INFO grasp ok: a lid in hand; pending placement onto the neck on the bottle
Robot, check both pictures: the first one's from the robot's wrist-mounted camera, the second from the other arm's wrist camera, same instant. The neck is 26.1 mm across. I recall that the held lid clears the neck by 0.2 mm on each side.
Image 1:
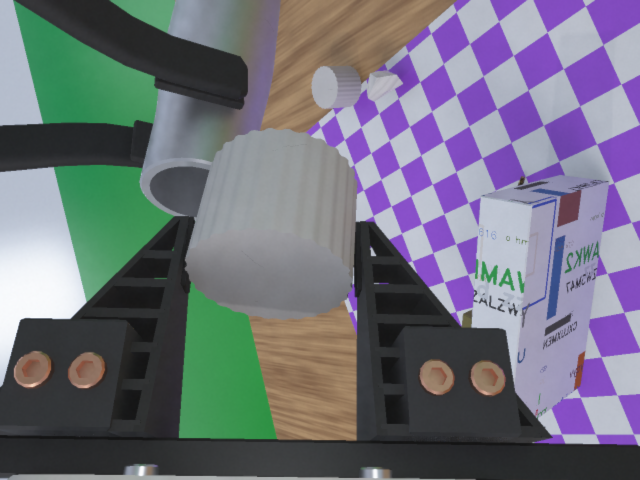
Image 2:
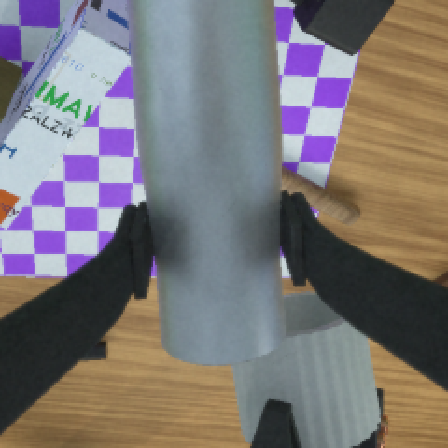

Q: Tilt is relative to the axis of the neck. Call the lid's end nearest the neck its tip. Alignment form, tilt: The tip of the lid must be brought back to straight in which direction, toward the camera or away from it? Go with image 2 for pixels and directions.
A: The tip must be brought back 5° toward the camera.
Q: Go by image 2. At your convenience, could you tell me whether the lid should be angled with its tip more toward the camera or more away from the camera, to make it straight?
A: Toward
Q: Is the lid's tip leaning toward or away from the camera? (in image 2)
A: It's leaning away from the camera.
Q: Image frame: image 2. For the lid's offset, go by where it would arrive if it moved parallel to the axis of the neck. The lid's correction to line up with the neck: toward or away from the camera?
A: Toward
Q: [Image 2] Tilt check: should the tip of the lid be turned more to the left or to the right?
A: right
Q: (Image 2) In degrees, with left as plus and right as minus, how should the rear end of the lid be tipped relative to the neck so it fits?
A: +5°
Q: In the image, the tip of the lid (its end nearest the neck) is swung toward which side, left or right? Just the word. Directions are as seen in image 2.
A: left
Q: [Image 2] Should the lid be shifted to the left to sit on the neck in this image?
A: Yes
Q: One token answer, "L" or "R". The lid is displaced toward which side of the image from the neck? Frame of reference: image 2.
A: R
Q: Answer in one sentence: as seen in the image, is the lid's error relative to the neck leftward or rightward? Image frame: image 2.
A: Its error is rightward.
